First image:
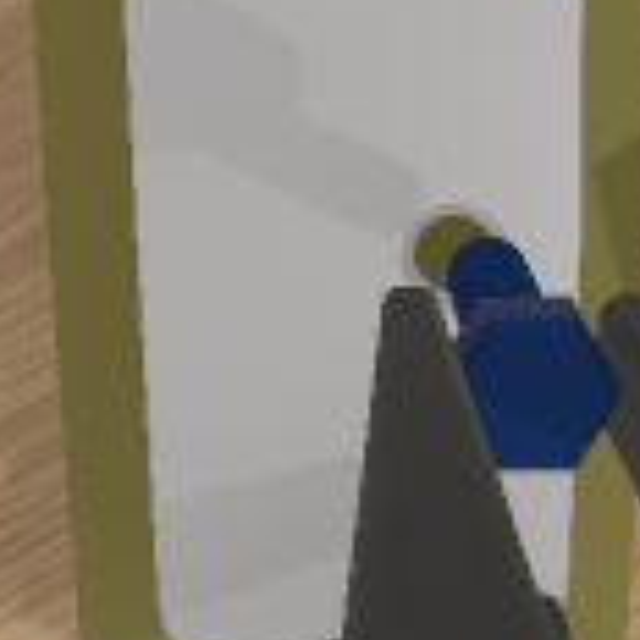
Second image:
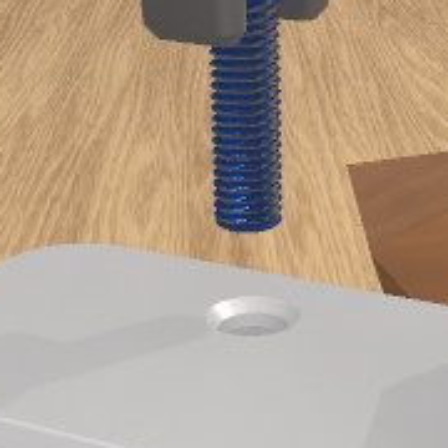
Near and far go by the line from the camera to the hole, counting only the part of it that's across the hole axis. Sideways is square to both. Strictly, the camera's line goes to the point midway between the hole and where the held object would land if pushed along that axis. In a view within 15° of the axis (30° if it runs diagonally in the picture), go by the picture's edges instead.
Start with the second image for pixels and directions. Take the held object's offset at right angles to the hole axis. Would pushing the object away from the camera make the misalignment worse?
Yes

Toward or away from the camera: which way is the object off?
Away from the camera

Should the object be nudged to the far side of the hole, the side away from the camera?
No
